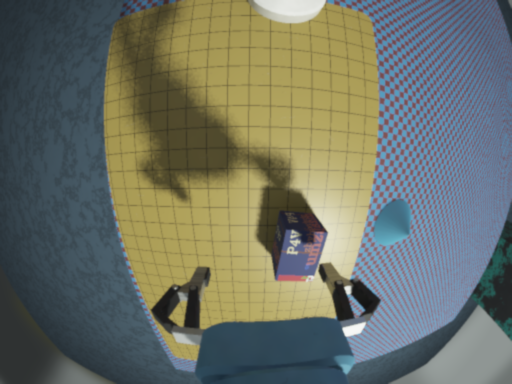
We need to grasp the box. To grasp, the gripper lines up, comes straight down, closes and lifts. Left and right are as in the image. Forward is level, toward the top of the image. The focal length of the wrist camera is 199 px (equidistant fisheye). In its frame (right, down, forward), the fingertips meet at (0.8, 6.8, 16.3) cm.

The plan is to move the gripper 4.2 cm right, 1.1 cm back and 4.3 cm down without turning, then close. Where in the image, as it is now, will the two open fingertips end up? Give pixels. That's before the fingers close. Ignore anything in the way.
(256, 254) and (340, 249)

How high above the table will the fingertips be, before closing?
3.0 cm

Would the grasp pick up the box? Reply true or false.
true
